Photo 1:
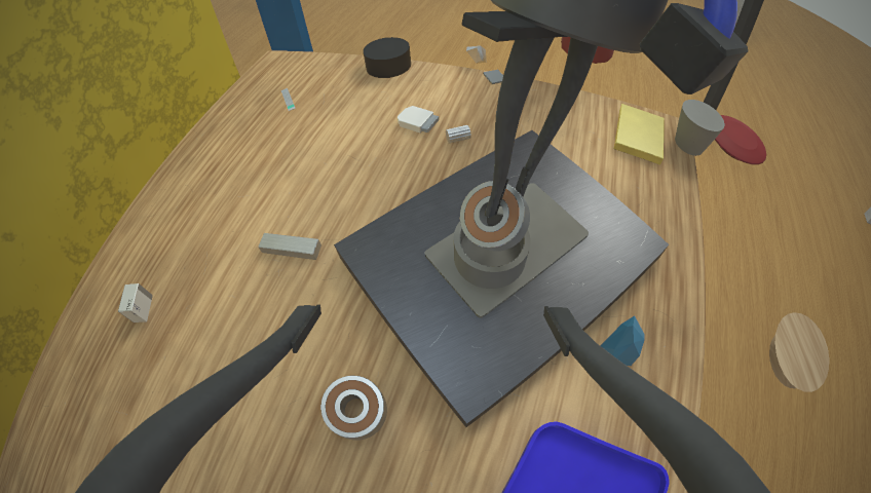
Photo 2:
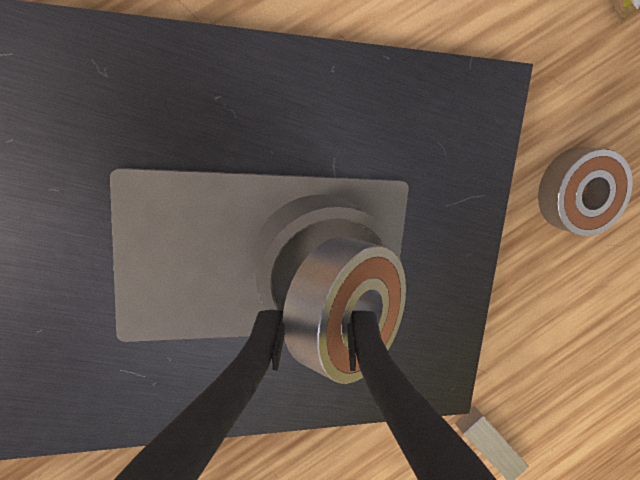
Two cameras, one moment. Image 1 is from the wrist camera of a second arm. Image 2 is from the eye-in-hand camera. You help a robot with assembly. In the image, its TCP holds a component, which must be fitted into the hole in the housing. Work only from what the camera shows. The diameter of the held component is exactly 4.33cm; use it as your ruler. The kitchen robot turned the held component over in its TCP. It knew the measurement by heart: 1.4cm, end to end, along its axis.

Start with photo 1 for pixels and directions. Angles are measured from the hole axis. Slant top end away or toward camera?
away
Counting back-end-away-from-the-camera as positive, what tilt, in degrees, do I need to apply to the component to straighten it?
26 degrees
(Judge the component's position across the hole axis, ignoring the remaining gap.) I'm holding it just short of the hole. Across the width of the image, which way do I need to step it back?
To the left.
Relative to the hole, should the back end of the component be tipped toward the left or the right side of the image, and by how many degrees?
Toward the right side, 20 degrees
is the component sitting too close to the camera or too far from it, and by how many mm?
too far from the camera, 4.5 mm
